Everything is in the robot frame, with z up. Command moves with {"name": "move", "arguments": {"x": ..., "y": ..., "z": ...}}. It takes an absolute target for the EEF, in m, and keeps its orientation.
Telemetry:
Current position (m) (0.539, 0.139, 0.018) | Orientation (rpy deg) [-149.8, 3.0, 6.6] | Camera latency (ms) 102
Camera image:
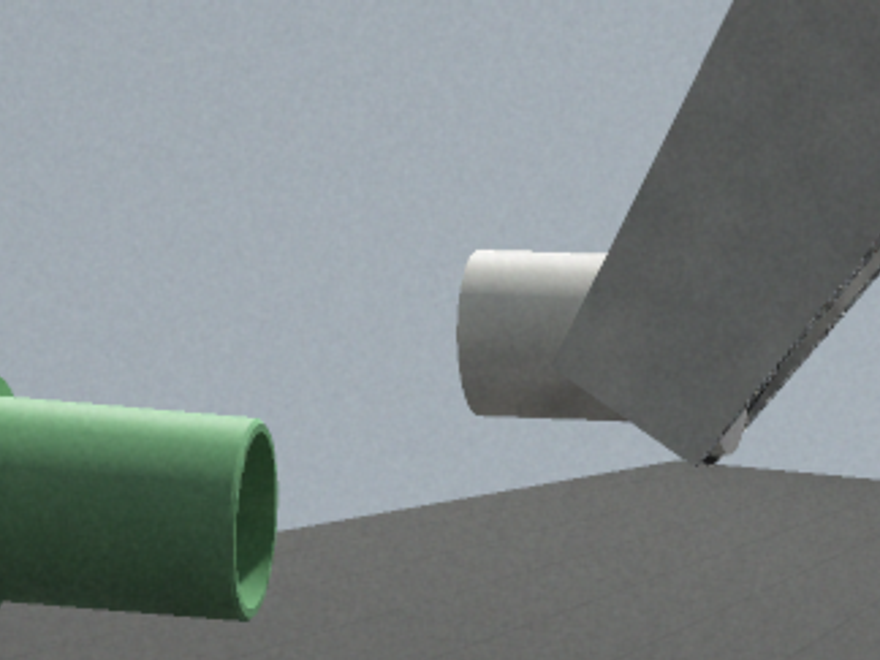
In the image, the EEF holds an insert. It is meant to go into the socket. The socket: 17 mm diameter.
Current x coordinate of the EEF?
0.539

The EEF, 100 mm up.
{"name": "move", "arguments": {"x": 0.539, "y": 0.139, "z": 0.118}}

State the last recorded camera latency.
102 ms
